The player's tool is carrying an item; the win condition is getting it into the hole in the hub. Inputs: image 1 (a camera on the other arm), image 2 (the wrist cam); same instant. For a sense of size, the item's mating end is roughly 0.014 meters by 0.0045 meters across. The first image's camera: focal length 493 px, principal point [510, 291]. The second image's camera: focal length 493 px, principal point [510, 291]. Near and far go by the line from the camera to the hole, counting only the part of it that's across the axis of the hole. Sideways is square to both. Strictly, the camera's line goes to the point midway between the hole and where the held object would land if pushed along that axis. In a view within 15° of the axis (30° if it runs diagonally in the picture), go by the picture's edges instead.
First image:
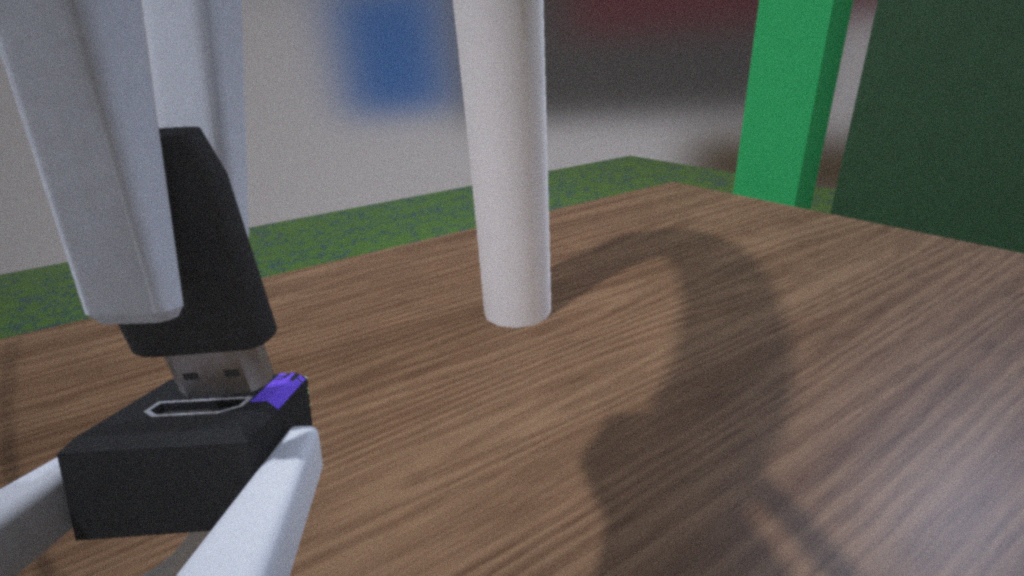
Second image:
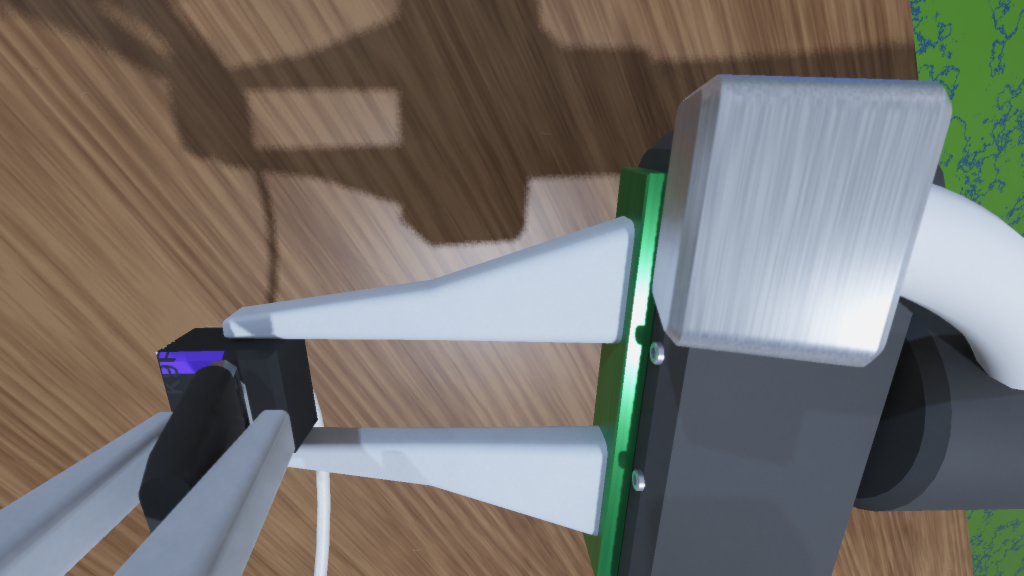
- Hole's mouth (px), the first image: [196, 406]
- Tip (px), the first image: [226, 386]
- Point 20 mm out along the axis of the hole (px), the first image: [178, 290]
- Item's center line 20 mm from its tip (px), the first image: [181, 278]
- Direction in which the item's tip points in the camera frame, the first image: [0.04, 0.87, 0.49]
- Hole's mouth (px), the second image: [235, 405]
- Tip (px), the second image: [230, 388]
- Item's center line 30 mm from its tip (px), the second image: [194, 481]
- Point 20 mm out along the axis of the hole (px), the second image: [179, 461]
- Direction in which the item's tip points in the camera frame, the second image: [-0.31, -0.32, 0.89]
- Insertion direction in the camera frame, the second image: [0.00, -0.31, 0.95]
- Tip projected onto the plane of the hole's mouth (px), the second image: [240, 379]
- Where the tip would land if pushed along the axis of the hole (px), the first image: [229, 410]
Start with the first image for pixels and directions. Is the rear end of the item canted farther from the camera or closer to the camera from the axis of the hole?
Closer
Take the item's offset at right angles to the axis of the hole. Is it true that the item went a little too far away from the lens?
No
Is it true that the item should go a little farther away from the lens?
Yes
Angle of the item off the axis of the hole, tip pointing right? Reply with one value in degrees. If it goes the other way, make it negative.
11
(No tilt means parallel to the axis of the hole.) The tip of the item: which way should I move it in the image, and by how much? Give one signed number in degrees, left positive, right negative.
11°
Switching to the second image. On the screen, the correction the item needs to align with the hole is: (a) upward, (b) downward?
(b) downward
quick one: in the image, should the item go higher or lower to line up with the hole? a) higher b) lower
b
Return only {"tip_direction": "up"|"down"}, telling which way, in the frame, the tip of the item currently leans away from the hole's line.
{"tip_direction": "up"}
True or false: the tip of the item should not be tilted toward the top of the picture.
True
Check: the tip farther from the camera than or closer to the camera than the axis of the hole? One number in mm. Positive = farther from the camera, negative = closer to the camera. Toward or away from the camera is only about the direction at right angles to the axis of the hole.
-6.2
